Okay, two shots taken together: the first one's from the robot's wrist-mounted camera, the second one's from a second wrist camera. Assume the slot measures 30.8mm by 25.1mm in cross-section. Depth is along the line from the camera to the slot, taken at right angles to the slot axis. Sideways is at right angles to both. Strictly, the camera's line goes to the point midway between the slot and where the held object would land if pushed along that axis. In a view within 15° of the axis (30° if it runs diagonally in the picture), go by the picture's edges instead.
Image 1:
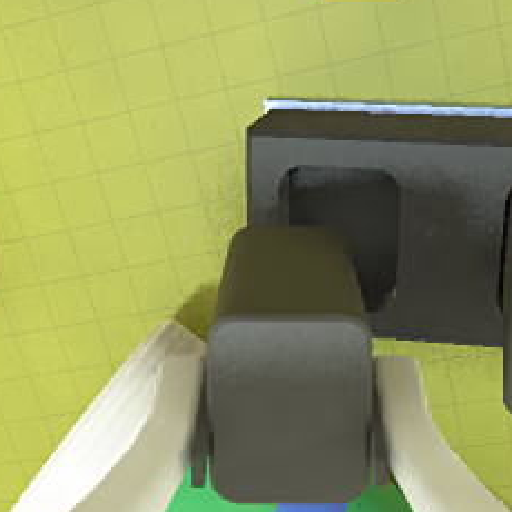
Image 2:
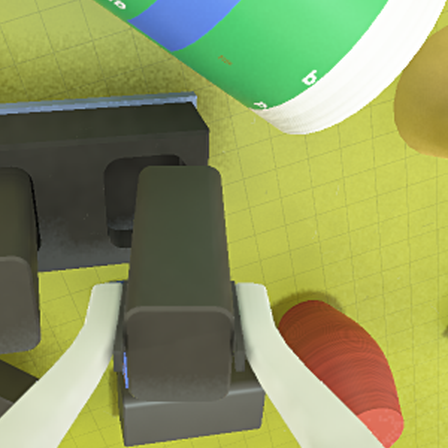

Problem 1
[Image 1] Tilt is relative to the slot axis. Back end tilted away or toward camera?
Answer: toward
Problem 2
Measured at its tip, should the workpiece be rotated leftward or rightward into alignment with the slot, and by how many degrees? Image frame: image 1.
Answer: Rightward, 8°
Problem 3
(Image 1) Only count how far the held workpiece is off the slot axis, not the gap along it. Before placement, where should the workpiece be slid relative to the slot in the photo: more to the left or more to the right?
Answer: It should be slid more to the right.
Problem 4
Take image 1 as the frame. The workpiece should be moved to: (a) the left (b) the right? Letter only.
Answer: b
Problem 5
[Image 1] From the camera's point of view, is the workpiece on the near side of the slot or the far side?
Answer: The far side.
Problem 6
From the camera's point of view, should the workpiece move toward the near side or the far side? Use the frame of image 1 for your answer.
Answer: Toward the near side.
